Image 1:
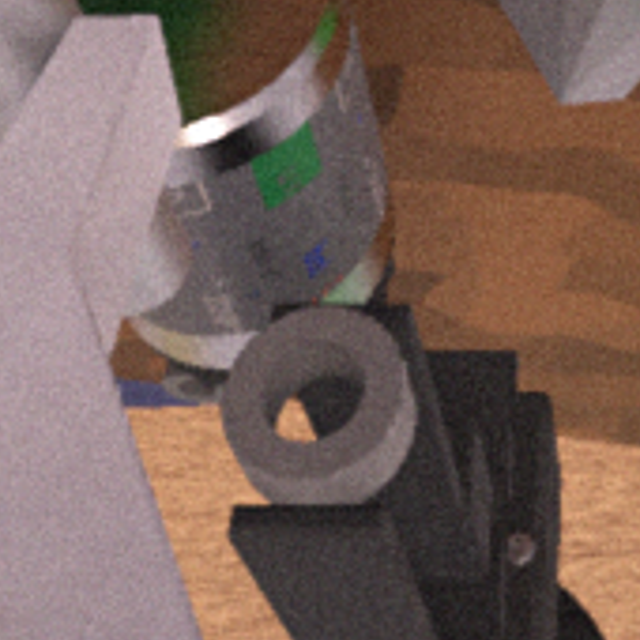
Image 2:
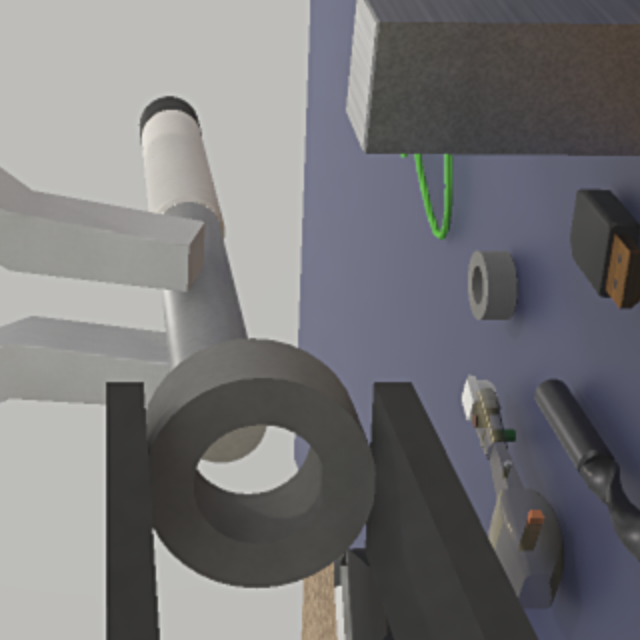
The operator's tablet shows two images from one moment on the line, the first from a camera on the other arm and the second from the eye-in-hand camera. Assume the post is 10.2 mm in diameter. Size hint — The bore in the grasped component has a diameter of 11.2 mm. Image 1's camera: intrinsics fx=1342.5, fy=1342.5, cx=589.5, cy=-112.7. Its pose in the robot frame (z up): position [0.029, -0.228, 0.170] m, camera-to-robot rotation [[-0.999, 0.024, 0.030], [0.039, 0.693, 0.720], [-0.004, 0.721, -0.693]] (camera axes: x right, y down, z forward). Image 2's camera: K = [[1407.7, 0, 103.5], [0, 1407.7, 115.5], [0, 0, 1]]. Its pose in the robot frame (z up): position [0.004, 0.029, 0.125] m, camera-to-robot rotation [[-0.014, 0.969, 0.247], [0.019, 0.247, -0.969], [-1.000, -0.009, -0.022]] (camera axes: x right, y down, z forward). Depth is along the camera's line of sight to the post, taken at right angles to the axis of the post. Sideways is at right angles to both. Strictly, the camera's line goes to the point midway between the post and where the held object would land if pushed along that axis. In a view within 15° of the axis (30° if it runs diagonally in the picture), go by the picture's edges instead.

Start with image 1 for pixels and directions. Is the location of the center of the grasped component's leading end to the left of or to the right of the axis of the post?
Right

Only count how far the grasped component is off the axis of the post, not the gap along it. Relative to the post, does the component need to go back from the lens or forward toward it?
Back from the lens, 6.3 mm.

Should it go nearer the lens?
No
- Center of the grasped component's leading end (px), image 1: (313, 389)
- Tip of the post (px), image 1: (137, 264)
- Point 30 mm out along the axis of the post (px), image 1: (213, 404)
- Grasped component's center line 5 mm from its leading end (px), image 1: (321, 409)
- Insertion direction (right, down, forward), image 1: [-0.04, -0.71, -0.71]
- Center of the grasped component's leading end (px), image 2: (249, 438)
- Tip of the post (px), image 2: (221, 421)
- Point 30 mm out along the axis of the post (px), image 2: (248, 572)
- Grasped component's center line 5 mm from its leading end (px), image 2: (255, 465)
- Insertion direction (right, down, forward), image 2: [0.00, -0.25, 0.97]
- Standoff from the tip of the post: 26.6 mm
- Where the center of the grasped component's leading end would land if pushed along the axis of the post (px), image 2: (225, 324)
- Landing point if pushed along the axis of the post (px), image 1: (260, 263)

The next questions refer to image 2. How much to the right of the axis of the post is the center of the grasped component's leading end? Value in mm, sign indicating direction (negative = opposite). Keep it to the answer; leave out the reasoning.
2.4

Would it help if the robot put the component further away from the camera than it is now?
Yes

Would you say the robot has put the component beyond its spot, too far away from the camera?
No
